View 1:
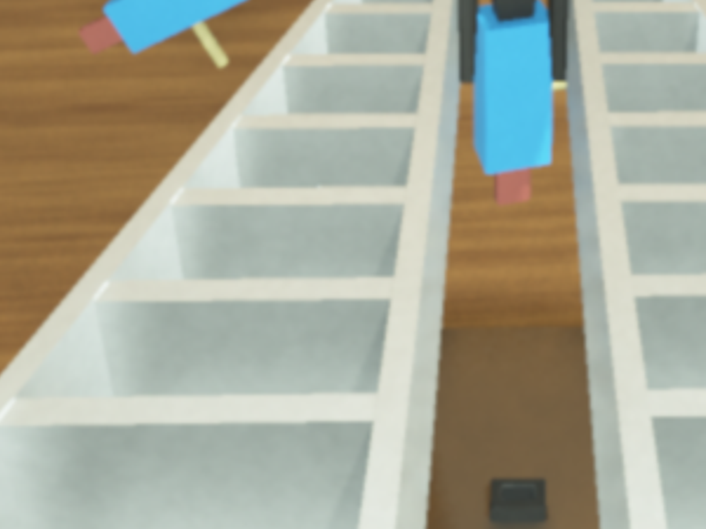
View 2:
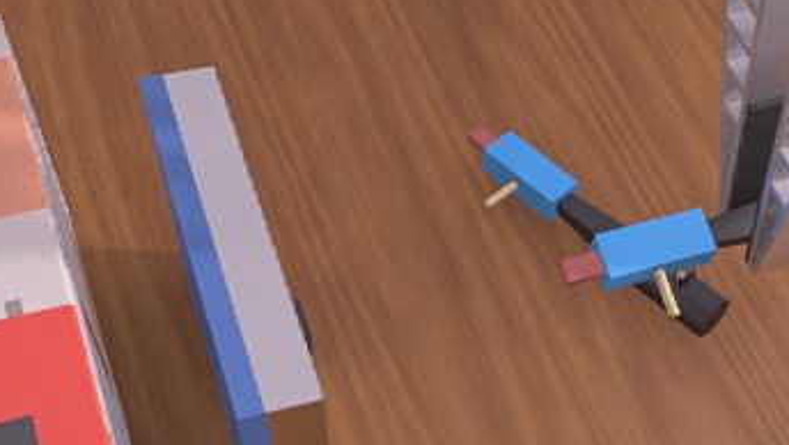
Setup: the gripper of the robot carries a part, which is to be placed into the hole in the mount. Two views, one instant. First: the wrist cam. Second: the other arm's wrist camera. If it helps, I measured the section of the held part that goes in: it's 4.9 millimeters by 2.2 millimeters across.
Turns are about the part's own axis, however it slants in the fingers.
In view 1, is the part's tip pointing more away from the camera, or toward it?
away

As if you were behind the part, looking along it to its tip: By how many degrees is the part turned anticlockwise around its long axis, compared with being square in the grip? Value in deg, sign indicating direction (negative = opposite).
16

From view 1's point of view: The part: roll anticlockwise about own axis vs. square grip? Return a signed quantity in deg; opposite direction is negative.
16
